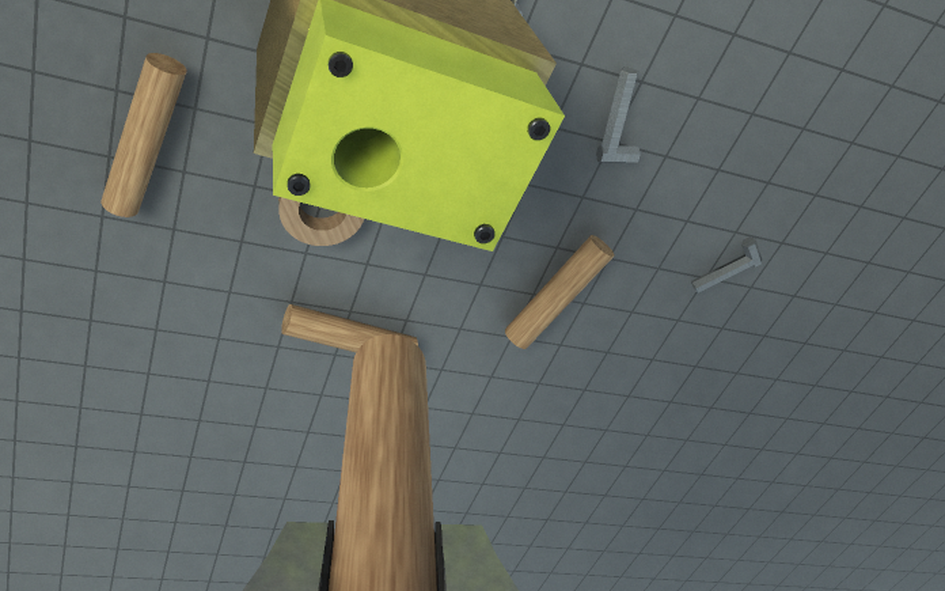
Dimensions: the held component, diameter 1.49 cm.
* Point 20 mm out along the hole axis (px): (375, 199)
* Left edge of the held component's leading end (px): (353, 371)
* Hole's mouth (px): (367, 160)
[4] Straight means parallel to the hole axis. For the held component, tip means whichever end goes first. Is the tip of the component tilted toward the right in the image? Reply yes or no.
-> yes
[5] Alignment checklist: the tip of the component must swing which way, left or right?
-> left
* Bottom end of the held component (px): (389, 366)
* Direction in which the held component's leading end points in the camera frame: [-0.03, -0.44, 0.90]
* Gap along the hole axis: 70.7 mm
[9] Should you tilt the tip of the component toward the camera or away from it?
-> toward
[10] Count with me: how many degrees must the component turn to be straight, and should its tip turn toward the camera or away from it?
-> 13 degrees, toward the camera.
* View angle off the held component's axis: 32°
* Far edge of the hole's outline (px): (372, 188)
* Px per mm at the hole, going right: 3.7
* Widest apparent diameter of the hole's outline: 67 px
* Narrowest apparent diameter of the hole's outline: 59 px
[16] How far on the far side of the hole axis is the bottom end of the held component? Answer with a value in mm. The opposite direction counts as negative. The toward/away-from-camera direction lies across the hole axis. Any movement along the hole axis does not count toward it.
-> 8.1
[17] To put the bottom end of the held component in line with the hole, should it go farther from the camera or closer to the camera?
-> Closer
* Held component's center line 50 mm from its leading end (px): (384, 545)
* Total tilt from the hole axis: 14°
